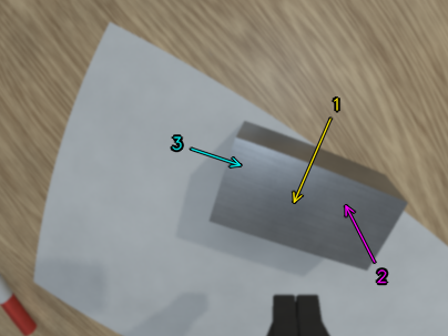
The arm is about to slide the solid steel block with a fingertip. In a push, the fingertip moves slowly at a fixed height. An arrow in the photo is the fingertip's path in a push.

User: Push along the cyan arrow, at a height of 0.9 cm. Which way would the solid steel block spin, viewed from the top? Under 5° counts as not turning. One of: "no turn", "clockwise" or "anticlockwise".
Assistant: no turn
